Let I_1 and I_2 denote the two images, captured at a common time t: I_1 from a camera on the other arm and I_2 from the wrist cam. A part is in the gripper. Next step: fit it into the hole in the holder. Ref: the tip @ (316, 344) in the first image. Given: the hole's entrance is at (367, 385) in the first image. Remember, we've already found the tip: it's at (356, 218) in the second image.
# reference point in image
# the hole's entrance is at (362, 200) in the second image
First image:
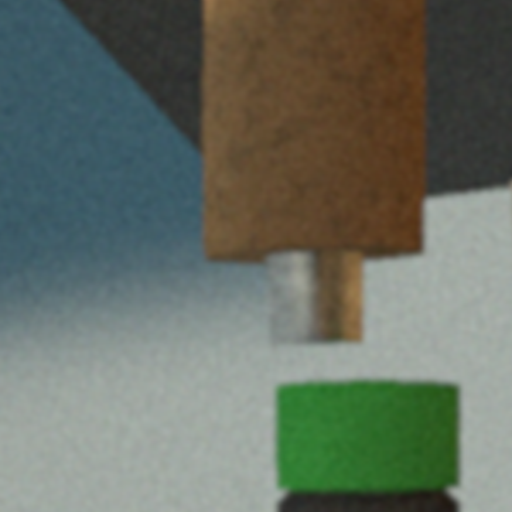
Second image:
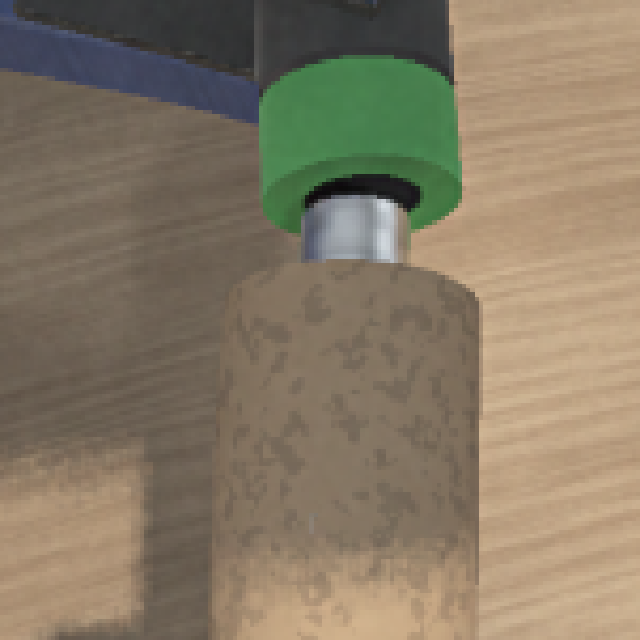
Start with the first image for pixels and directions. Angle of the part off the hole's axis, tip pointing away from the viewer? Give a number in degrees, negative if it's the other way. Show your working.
Tip at (316, 344)
20 mm back along its center line: (314, 93)
If it were straight, that would be at (320, 99)
The difference has a component of 6.1 px toward the viewer
At about 3.53 px/mm, that's 6.1 / 3.53 = 1.7 mm
Its back end leans asin(1.7 / 20) = 5° that way, so its tip points away from the viewer
Final answer: 5

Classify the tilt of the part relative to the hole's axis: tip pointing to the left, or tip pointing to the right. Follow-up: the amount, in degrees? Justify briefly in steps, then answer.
Tip at (316, 344)
20 mm back along its center line: (314, 93)
If it were straight, that would be at (320, 99)
The difference has a component of 6.2 px to the left
At about 12.57 px/mm, that's 6.2 / 12.57 = 0.5 mm
Its back end leans asin(0.5 / 20) = 1° that way, so its tip points to the right
Final answer: right, 1°
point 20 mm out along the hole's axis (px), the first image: (370, 137)
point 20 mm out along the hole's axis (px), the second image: (378, 460)
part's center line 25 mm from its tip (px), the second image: (344, 566)
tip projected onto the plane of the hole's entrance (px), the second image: (353, 175)
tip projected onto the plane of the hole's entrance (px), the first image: (316, 386)

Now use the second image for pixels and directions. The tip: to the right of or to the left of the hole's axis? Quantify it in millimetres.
left, 0.5 mm
